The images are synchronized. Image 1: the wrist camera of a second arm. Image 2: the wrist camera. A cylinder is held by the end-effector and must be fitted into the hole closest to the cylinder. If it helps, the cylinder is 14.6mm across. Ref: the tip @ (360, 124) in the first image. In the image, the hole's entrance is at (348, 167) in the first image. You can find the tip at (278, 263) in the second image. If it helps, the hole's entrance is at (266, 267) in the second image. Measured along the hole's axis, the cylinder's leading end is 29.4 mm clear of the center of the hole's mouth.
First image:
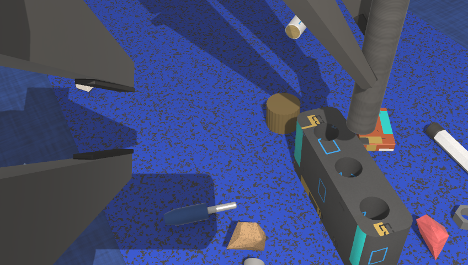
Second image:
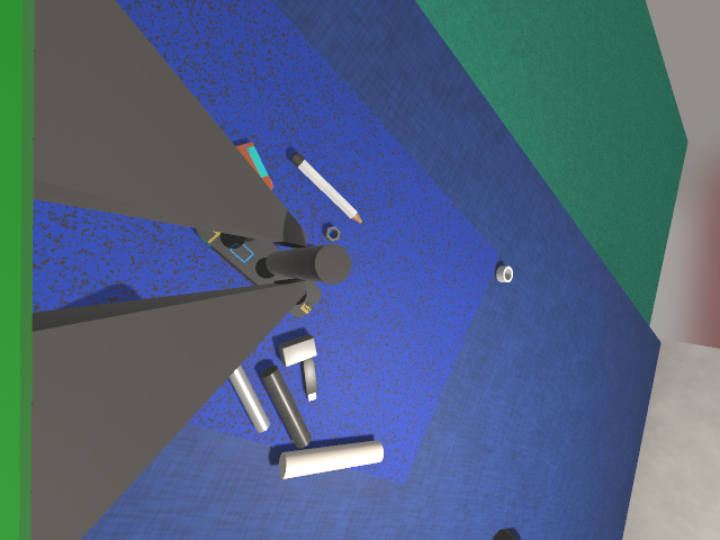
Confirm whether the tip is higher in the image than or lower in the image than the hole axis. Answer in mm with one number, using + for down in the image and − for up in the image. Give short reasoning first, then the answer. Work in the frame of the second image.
Tip at (278, 263), hole at (266, 267)
Gap along the axis ≈ 29.4 mm
Pushed straight in, it lands at (268, 262)
Its miss has a component of 5.1 px up in the image
Scale that way ≈ 1.44 px/mm
Offset = 5.1 / 1.44 = 3.5 mm
Answer: -3.5
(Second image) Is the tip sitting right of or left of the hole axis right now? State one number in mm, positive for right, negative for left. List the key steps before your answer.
Tip at (278, 263), hole at (266, 267)
Gap along the axis ≈ 29.4 mm
Pushed straight in, it lands at (268, 262)
Its miss has a component of 1.8 px right
Scale that way ≈ 1.5 px/mm
Offset = 1.8 / 1.5 = 1.2 mm
Answer: +1.2
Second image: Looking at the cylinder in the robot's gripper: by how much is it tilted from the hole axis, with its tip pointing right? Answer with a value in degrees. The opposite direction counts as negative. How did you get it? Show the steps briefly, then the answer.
Tip at (278, 263)
50 mm back along its center line: (308, 263)
If it were straight, that would be at (305, 264)
The difference has a component of 3.2 px right
At about 2.19 px/mm, that's 3.2 / 2.19 = 1.5 mm
Its rear end leans asin(1.5 / 50) = 2° that way, so its tip points left
Answer: -2
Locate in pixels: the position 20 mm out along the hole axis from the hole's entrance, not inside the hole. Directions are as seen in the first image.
(353, 141)
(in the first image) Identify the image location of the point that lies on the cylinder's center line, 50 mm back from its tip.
(380, 42)
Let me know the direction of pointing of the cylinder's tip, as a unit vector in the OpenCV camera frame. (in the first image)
[0.00, 0.71, 0.71]
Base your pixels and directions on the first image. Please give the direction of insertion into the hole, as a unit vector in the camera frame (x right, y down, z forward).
[0.03, 0.72, 0.70]
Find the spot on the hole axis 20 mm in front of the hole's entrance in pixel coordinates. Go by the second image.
(273, 268)
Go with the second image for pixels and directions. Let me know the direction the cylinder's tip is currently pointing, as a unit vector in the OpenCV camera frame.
[-0.52, -0.03, 0.85]
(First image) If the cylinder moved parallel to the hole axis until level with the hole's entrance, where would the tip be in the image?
(352, 163)
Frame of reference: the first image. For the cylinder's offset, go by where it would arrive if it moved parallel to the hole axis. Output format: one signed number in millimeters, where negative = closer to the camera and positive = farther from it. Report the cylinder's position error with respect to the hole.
3.2
